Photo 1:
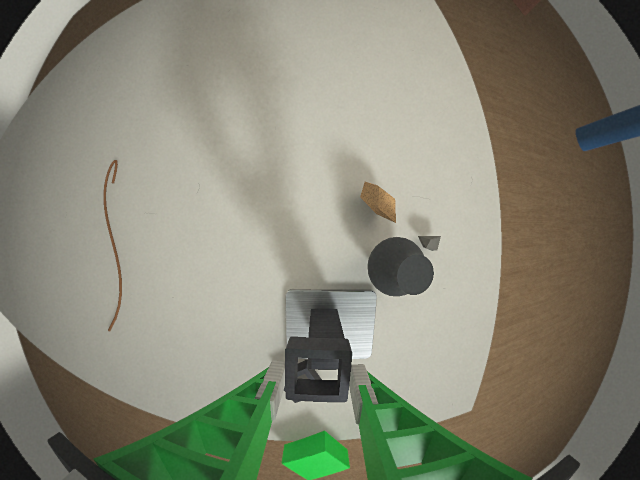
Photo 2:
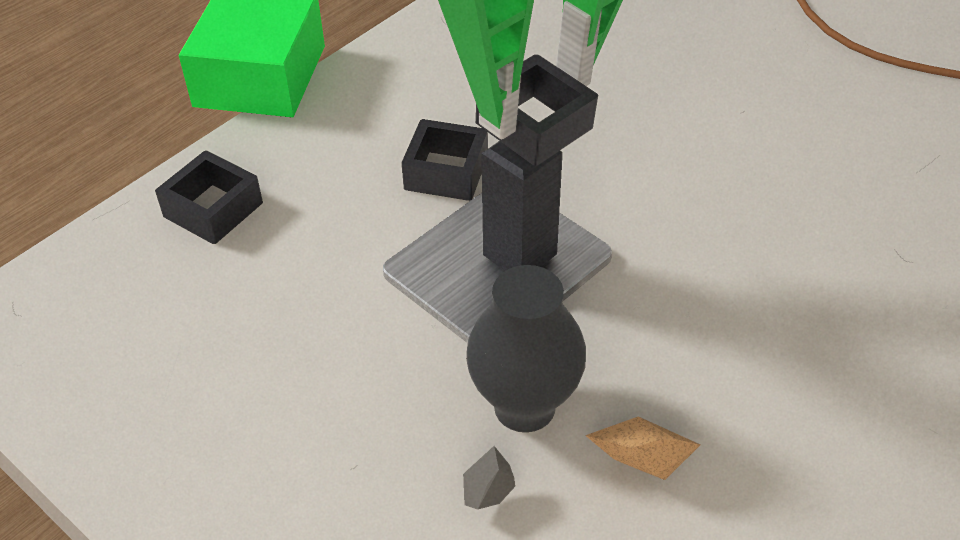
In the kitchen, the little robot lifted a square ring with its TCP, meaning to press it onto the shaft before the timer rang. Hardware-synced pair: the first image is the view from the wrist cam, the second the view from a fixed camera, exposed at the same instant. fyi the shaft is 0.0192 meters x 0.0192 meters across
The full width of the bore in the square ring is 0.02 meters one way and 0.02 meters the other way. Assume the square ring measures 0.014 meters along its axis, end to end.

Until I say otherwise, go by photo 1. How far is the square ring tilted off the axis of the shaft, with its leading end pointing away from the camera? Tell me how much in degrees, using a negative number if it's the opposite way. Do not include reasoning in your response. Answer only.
+4
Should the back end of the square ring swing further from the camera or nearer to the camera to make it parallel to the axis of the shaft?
Further
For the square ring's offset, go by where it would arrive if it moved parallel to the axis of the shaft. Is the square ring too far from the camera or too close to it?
Too close to the camera, by 1.5 mm.
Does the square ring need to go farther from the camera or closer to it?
Farther from the camera, by 1.5 mm.
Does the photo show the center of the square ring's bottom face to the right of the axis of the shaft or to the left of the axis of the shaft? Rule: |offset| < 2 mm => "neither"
Left
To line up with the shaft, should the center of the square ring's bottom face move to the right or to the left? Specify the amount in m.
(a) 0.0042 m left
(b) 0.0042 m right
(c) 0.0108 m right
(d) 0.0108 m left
b
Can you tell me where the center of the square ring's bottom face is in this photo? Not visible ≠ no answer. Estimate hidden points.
(318, 363)
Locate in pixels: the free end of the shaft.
(326, 357)
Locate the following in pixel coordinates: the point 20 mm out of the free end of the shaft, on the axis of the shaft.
(327, 379)
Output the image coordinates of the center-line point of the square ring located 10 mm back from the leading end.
(317, 373)
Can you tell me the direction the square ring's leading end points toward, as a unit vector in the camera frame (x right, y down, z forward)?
[0.01, 0.03, 1.00]
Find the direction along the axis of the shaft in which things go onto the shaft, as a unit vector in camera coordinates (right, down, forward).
[-0.01, -0.03, 1.00]
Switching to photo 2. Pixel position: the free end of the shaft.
(522, 148)
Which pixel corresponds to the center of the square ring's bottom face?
(534, 125)
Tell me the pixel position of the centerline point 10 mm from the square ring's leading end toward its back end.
(536, 101)
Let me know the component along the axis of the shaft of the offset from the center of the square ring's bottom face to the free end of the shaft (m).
0.0081 m
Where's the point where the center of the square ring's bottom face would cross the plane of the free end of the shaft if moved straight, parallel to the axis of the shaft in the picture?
(533, 143)
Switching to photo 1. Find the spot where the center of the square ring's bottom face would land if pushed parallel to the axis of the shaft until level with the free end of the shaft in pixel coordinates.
(318, 355)
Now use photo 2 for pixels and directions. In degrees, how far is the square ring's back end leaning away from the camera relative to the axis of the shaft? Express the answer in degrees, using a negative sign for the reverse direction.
-1
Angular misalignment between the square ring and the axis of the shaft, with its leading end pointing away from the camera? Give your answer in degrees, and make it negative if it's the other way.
+1
